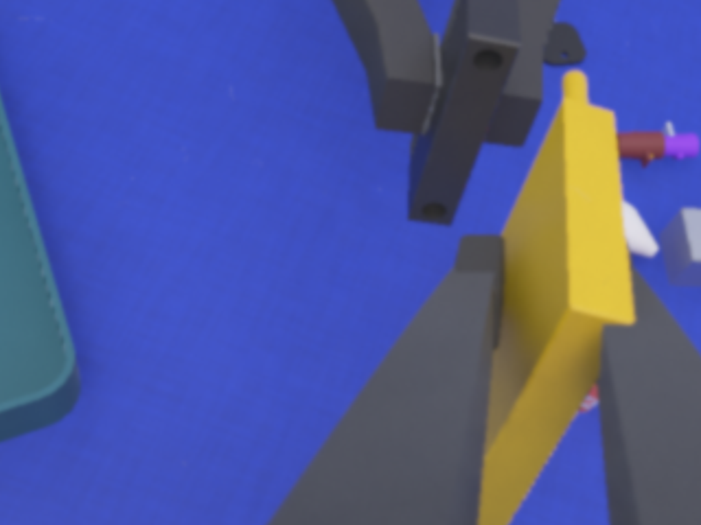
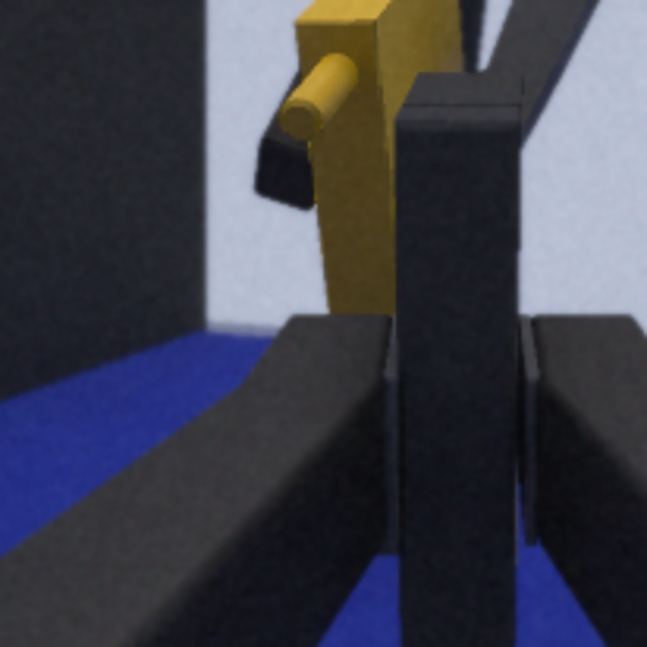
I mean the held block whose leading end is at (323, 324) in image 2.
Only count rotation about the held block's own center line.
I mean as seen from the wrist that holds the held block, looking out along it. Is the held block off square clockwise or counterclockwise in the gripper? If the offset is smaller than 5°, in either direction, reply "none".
clockwise

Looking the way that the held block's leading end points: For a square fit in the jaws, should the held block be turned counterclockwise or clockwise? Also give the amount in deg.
20° counterclockwise

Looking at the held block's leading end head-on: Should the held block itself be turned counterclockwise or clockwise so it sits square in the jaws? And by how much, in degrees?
20° clockwise

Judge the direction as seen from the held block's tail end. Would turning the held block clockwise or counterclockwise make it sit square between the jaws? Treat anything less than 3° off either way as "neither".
counterclockwise
